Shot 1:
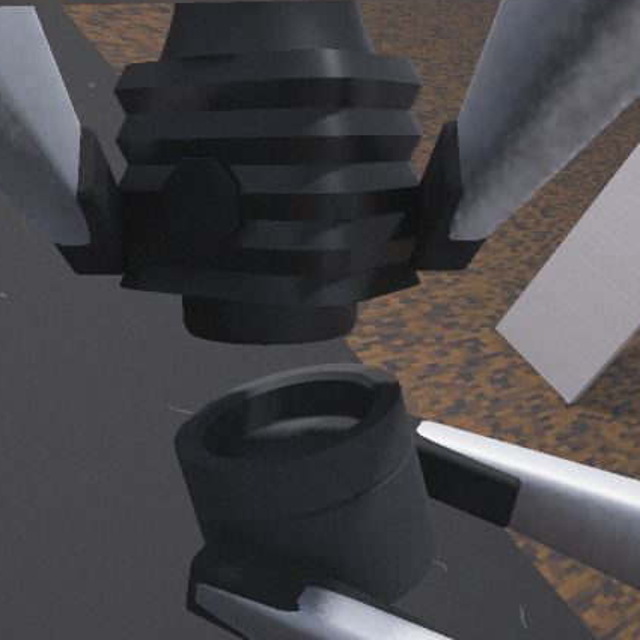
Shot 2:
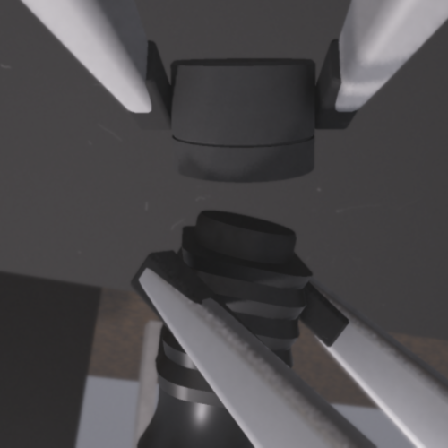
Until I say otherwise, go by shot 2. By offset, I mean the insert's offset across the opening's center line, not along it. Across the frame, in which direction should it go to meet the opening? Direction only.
left

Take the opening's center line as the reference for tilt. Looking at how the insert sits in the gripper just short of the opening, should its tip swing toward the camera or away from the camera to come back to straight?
Its tip should swing 10° toward the camera.

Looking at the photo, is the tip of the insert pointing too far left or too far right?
It's pointing too far right.

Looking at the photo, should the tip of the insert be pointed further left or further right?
It should be pointed further left.

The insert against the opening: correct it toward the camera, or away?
away

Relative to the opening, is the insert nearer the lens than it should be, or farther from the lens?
Nearer
